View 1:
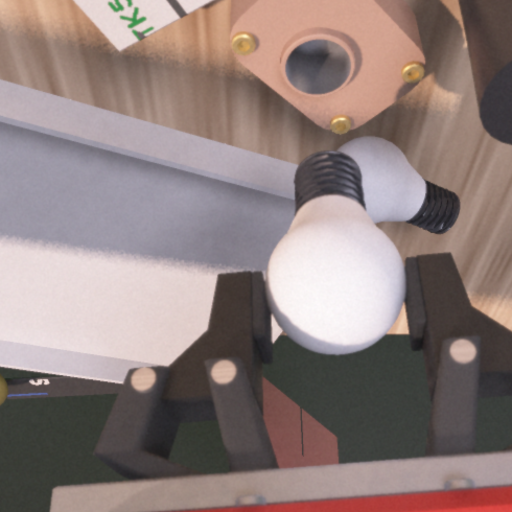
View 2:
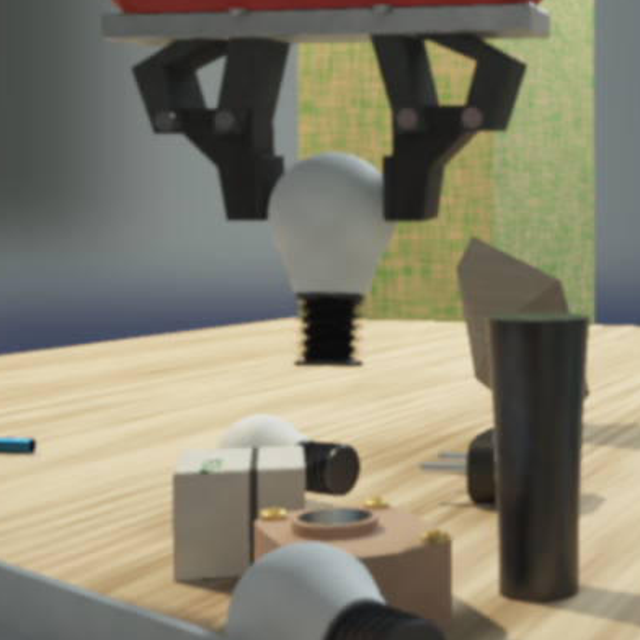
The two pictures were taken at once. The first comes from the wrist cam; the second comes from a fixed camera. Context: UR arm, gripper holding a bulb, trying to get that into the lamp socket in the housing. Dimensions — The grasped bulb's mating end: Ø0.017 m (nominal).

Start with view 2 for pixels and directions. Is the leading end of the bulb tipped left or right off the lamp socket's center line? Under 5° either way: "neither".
neither

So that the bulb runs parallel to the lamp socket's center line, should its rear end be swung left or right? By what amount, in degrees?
Left, 2°

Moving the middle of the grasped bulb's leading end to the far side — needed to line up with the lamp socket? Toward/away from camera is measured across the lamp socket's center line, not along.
Yes

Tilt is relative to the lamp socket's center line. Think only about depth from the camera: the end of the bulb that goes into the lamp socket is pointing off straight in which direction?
Toward the camera

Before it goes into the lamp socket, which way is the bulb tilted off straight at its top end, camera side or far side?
Far side

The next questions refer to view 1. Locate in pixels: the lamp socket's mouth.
(318, 68)

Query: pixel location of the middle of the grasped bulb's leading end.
(327, 176)

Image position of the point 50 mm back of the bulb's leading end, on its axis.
(339, 338)

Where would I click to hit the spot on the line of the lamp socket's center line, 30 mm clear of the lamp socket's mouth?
(324, 146)

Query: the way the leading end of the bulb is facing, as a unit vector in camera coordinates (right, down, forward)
[-0.02, -0.76, 0.65]

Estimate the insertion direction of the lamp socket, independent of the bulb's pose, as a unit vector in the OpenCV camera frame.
[-0.04, -0.83, 0.55]

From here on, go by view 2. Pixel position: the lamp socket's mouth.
(335, 516)

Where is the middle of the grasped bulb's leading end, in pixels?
(328, 366)

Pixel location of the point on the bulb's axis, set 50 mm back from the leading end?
(334, 156)

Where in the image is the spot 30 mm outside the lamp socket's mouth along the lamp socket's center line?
(334, 390)

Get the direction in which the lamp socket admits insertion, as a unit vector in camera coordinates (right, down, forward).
[0.00, 1.00, 0.02]

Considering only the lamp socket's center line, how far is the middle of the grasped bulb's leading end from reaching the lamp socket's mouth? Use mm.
36.1 mm

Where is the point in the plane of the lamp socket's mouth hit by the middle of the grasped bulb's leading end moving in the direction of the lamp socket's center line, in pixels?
(329, 520)

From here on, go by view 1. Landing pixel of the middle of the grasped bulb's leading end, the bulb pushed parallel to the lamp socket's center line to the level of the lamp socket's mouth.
(319, 80)

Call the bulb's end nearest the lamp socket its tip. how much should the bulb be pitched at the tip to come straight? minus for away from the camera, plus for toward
+7°

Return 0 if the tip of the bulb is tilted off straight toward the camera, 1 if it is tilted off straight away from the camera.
1

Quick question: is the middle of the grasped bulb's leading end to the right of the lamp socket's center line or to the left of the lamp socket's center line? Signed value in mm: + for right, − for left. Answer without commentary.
0.0
